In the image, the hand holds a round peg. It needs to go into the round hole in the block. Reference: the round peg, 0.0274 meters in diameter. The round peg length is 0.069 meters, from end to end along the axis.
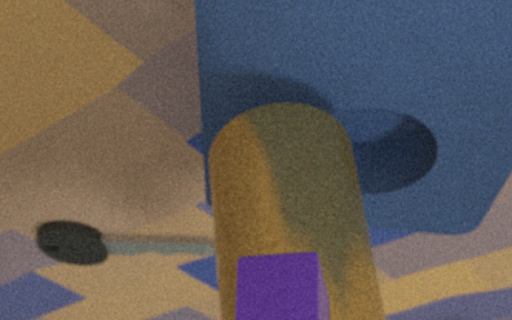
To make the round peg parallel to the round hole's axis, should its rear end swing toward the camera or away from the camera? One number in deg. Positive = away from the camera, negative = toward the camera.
7
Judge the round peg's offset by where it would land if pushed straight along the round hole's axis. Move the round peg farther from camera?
Yes
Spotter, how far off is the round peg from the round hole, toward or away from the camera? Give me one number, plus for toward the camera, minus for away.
+8 mm
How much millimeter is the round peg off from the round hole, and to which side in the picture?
18 mm to the left
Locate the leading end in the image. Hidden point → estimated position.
[280, 152]
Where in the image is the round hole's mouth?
[369, 154]
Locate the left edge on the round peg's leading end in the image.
[219, 157]
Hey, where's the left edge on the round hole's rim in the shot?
[302, 152]
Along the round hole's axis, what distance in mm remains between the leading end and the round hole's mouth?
6 mm
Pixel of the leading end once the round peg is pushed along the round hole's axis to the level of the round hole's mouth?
[281, 125]
